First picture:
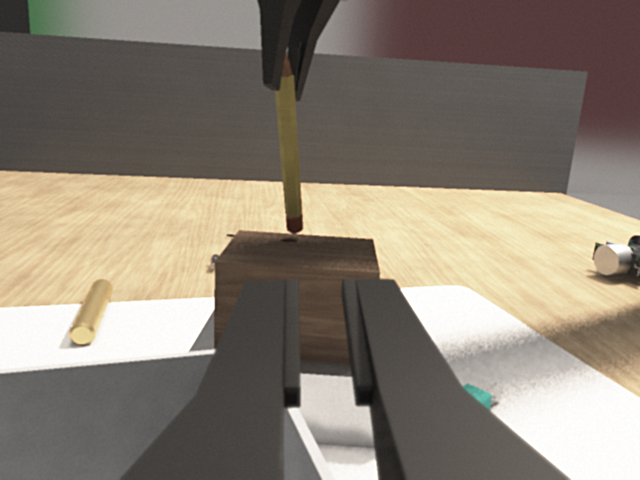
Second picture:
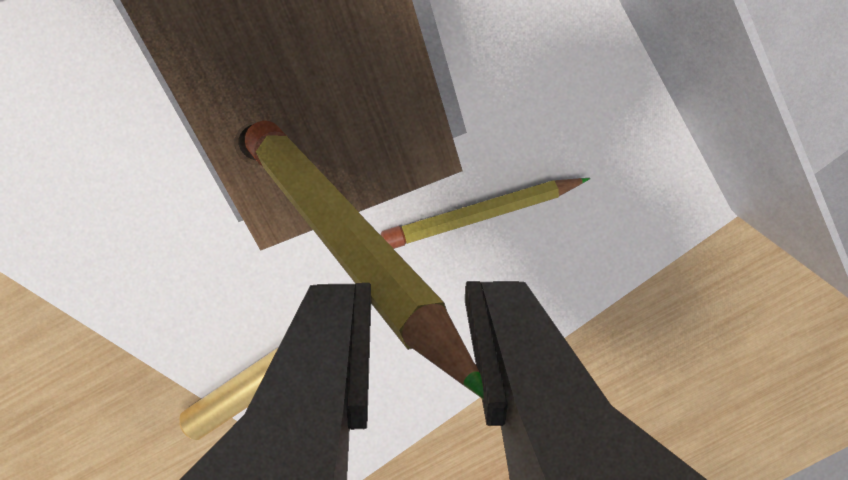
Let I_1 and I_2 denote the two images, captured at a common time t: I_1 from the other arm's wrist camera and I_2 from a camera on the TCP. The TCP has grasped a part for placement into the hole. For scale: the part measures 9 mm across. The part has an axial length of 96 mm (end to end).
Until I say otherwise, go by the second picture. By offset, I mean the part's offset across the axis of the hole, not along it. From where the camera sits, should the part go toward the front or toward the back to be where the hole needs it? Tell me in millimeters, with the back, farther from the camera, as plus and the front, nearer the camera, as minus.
+4 mm

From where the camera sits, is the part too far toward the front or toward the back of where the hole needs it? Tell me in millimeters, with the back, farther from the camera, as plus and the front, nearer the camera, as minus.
-4 mm

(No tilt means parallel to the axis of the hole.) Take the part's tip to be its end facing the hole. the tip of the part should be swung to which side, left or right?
right

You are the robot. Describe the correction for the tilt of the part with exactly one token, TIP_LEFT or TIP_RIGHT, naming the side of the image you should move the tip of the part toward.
TIP_RIGHT
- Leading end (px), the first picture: [295, 230]
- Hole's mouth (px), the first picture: [288, 239]
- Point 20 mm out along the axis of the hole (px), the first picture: [290, 201]
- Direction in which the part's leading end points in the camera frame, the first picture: [0.04, 0.87, 0.49]
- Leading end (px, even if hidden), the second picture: [262, 137]
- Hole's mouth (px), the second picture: [258, 143]
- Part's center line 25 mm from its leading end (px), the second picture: [298, 179]
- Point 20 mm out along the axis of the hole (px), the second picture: [261, 178]
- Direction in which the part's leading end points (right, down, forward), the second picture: [-0.49, -0.47, 0.74]
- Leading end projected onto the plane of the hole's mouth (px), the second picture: [261, 128]
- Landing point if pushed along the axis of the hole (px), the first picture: [294, 240]

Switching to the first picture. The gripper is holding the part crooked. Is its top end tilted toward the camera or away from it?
toward

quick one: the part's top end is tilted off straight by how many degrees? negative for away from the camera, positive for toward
+14.2°

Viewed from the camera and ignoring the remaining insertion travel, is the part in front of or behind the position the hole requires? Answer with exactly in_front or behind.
in_front

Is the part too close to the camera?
Yes.
